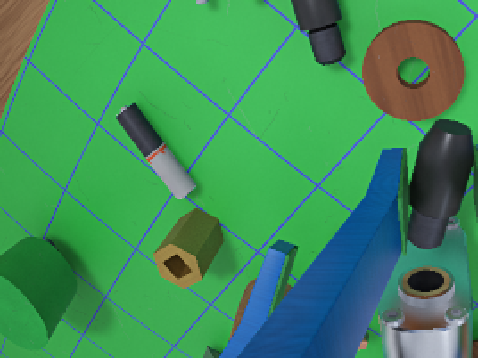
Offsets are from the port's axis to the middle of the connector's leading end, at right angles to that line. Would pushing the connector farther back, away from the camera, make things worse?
No
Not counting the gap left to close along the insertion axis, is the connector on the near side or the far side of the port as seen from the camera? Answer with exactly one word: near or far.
near
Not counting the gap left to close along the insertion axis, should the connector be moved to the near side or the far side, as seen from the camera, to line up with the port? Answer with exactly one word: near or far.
far
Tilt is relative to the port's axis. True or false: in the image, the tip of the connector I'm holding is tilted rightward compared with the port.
False
